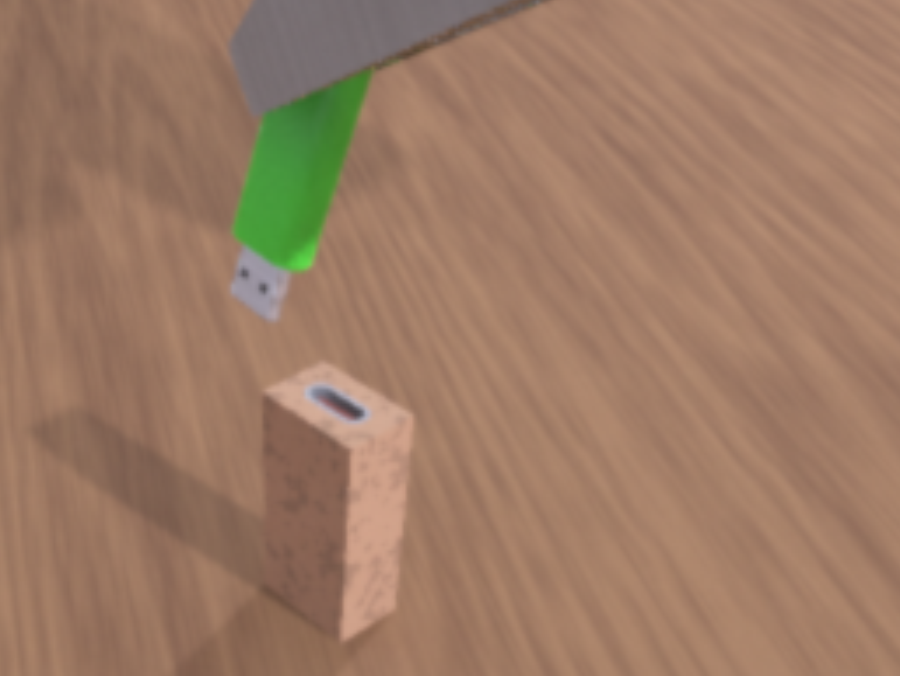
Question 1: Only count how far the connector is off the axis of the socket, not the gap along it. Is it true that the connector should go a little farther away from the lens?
No

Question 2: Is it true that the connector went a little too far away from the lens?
Yes

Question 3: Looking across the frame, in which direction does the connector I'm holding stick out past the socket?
To the left.

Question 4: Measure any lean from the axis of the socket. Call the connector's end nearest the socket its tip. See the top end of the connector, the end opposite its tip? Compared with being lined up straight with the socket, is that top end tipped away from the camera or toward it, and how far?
Away from the camera, 7.5 degrees.

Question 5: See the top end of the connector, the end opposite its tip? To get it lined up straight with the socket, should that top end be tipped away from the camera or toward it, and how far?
Toward the camera, 7.5 degrees.

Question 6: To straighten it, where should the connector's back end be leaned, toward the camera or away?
It should be leaned toward the camera.

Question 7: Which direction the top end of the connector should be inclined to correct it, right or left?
It should be inclined to the left.

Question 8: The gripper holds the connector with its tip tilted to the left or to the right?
The tip is tilted to the left.

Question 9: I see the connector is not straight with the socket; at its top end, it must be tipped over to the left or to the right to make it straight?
It must be tipped to the left.
